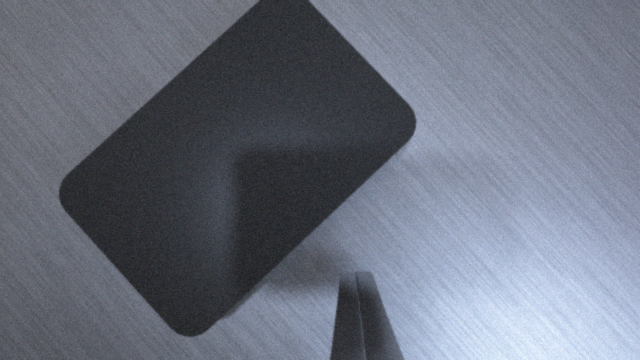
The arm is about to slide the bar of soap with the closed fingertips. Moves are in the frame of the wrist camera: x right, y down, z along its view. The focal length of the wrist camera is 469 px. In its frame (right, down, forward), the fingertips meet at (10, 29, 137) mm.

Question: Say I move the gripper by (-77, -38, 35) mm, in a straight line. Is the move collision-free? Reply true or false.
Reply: false

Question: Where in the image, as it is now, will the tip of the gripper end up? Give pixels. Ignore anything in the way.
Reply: (137, 154)

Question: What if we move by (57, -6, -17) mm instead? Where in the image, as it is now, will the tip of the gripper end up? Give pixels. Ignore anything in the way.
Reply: (582, 270)

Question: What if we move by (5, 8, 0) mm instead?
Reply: (373, 306)

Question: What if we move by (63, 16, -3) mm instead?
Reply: (574, 337)

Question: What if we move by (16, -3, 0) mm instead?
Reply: (410, 269)

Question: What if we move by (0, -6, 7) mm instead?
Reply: (353, 253)

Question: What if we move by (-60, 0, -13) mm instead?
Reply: (134, 289)

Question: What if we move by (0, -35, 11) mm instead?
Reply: (352, 160)
